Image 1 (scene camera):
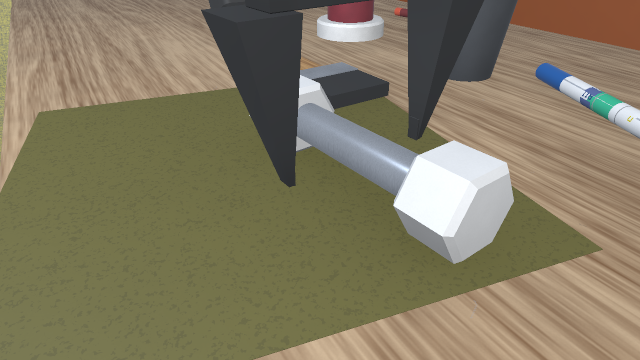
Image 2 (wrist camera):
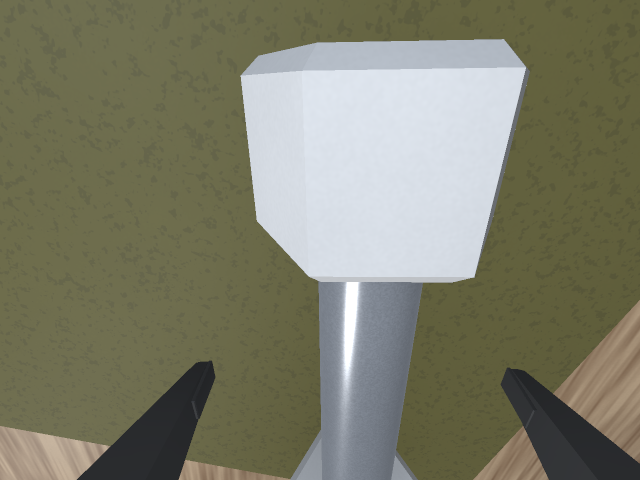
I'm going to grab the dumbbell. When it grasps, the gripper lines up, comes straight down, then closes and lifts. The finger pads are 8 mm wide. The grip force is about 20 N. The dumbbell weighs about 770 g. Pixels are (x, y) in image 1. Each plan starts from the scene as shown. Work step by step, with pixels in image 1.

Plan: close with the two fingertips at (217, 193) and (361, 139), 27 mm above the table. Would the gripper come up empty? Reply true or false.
Way in: a finger hits the dumbbell at (357, 127).
Answer: true

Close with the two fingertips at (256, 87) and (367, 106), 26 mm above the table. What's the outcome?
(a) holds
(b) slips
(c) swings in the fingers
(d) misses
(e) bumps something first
Way in: clear.
The fingers overlap it by 15 mm from their tips.
They meet a corner or a slope.
That's too steep for friction to hold.
Answer: b
